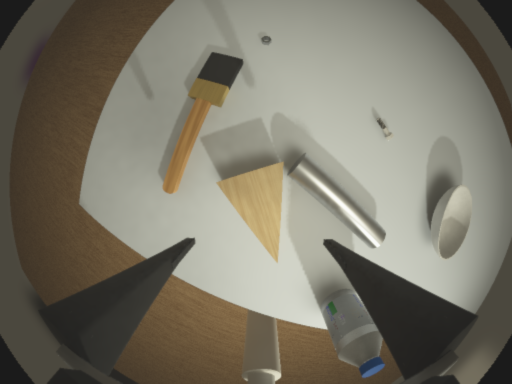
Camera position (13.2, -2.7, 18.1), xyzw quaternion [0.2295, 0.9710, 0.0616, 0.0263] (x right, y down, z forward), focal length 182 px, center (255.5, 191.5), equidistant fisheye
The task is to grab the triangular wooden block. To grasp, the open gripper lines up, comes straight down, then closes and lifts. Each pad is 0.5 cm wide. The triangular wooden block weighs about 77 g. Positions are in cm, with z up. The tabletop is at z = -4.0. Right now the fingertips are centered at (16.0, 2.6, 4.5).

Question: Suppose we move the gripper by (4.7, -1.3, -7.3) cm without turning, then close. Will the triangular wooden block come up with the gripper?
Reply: No.

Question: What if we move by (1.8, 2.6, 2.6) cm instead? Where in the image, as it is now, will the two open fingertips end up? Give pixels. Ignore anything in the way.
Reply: (184, 287) and (322, 290)

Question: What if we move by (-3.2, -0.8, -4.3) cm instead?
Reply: (231, 205) and (334, 205)

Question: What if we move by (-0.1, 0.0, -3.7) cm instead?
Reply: (207, 226) and (312, 227)

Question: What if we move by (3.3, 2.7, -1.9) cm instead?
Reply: (190, 266) and (296, 270)
